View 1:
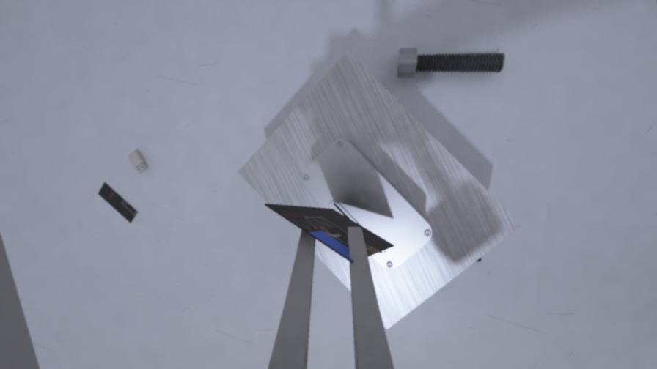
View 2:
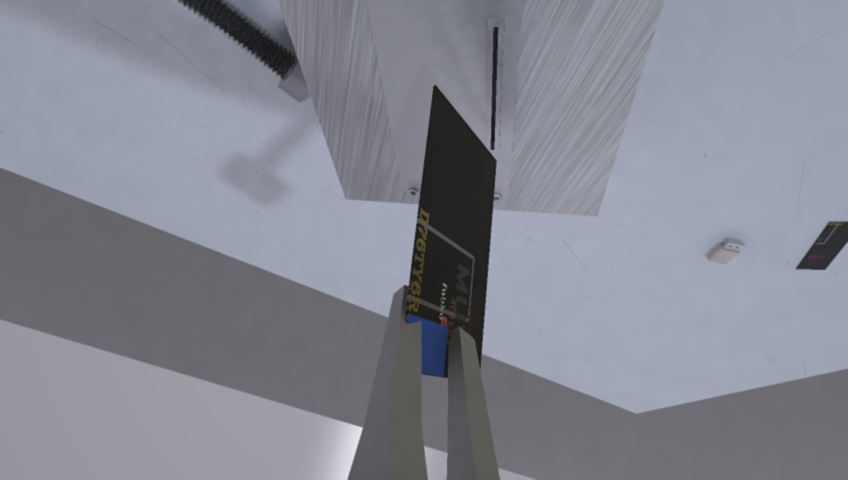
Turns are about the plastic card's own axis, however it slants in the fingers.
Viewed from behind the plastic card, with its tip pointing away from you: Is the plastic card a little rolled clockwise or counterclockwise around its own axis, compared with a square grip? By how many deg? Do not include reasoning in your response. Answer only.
clockwise, 29 deg
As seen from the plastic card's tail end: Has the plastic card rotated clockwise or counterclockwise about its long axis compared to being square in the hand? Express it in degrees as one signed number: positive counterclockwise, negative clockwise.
-29
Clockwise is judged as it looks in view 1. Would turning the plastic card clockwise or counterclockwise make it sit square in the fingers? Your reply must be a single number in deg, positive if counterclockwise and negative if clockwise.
29
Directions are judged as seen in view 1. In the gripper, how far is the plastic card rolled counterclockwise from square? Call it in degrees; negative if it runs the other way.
-29
